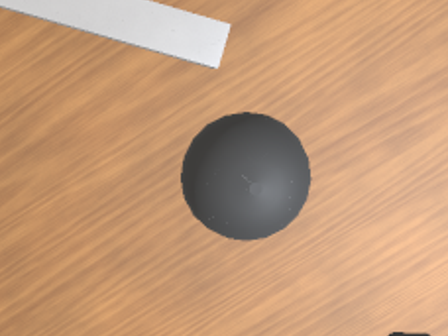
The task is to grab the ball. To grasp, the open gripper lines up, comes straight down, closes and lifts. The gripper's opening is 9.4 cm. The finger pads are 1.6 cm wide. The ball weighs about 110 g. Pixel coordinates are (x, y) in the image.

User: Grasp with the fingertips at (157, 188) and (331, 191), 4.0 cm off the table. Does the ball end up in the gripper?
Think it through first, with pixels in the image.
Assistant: Way in: clear.
The fingers overlap it by 3.0 cm from their tips.
Width at the pads: 6.8 cm
Once gripped, the pads press on it about 10° from head-on.
Weight: about 110 g
Center of mass: (244, 176), 0.7 cm horizontally from the middle of where it's gripped
The pads can hold that.
Answer: Yes
